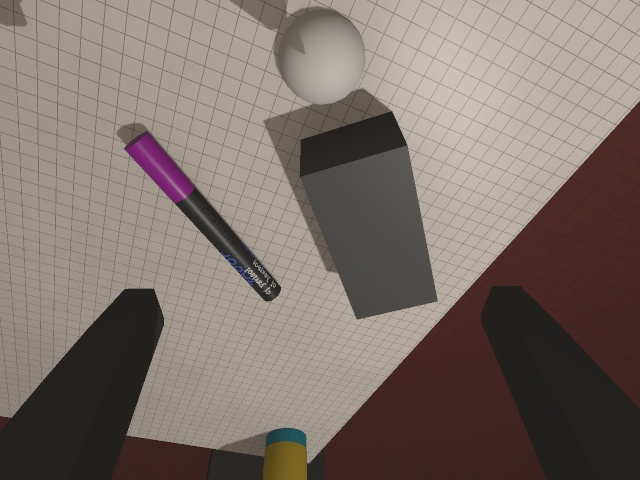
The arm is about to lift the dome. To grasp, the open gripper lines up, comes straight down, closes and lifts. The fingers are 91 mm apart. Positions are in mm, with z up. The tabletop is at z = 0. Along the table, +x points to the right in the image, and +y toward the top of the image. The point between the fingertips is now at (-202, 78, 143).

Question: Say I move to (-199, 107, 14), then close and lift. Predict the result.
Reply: It slips out of the fingers as they lift.

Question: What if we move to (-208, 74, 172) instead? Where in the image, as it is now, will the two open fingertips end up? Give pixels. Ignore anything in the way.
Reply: (99, 414) and (498, 408)

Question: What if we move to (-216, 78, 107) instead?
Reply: (147, 227) and (410, 227)
